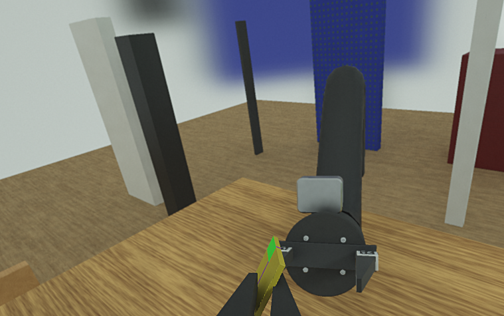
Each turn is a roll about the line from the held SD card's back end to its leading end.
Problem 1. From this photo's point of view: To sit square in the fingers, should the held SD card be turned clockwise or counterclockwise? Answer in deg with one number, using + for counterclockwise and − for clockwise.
26
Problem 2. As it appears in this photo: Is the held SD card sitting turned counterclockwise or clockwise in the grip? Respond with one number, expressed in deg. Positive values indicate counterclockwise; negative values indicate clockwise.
-26
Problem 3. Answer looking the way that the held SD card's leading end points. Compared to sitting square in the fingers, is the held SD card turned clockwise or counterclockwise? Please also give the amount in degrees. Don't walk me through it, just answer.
26° clockwise
